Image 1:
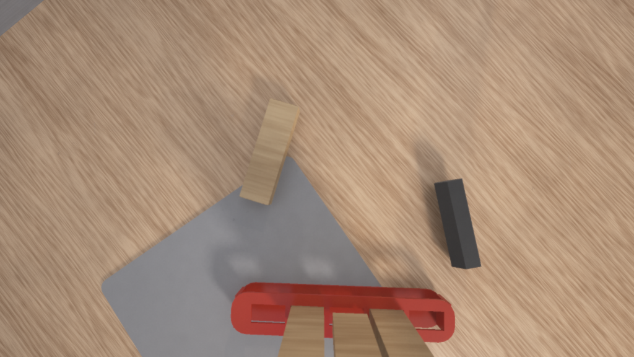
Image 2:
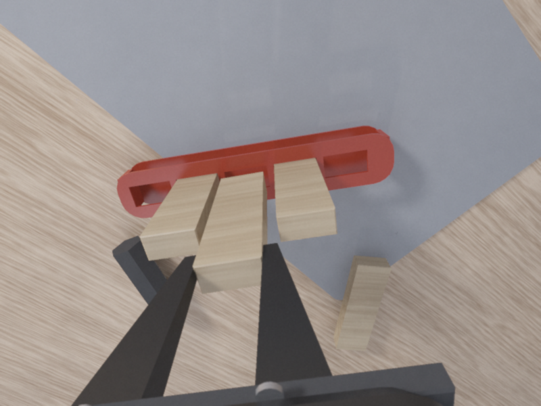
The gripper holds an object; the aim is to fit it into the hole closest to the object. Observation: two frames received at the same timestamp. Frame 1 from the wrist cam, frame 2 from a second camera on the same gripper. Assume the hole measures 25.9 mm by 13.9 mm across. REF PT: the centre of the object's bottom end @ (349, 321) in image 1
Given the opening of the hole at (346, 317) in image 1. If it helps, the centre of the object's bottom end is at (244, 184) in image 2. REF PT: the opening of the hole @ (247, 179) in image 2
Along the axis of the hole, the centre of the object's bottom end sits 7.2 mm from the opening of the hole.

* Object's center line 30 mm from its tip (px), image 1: (354, 348)
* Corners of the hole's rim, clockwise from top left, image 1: (329, 307), (364, 308), (363, 327), (329, 326)
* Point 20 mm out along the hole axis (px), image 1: (349, 332)
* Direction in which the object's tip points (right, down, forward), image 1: [0.03, 0.05, 1.00]
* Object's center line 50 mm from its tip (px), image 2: (238, 227)
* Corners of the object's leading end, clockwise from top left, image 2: (222, 179), (262, 172), (265, 190), (226, 197)
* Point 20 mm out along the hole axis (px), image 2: (245, 192)
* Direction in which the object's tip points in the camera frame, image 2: [-0.01, -0.43, 0.90]
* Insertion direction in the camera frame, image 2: [0.00, -0.43, 0.90]
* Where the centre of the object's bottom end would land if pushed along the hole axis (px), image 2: (245, 180)
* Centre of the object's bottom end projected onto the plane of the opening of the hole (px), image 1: (348, 316)
